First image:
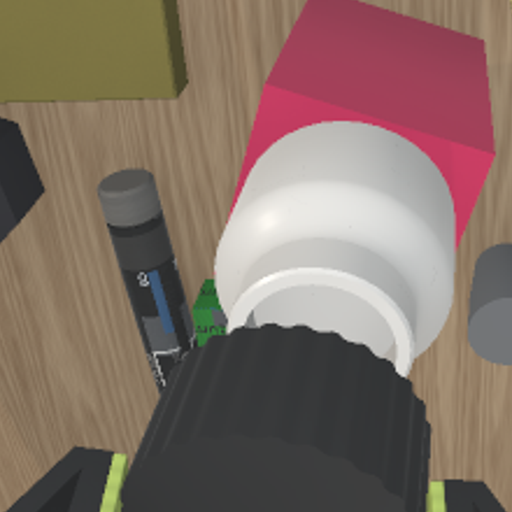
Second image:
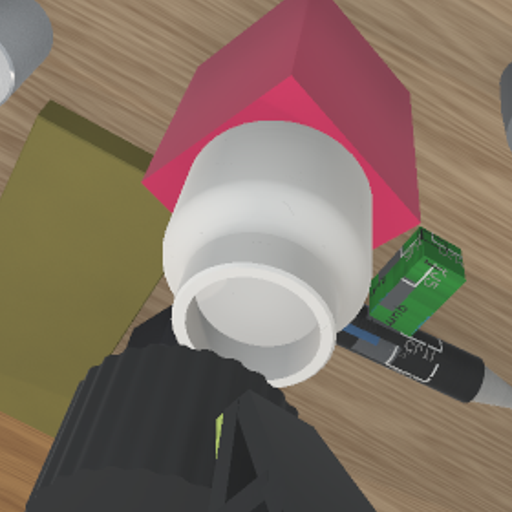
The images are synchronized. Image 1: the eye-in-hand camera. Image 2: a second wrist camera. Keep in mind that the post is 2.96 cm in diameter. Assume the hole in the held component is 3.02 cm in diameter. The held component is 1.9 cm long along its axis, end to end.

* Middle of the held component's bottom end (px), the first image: (294, 430)
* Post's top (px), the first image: (318, 348)
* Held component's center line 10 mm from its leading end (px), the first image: (281, 485)
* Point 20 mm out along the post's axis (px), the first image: (299, 435)
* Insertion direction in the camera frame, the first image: [0.13, -0.36, 0.93]
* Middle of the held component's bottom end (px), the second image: (188, 433)
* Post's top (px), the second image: (251, 330)
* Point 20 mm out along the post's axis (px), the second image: (233, 422)
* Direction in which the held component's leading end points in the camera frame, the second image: [0.19, -0.48, 0.86]
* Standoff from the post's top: 26.6 mm
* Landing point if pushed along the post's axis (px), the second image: (220, 309)
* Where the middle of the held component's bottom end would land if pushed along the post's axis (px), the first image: (321, 312)
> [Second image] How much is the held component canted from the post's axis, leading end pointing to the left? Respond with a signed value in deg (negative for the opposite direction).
0
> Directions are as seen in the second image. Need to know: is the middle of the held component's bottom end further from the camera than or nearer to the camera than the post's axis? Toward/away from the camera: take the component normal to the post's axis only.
Nearer
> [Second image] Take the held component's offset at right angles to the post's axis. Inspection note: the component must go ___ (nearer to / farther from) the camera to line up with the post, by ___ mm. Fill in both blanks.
Farther from, 3.1 mm
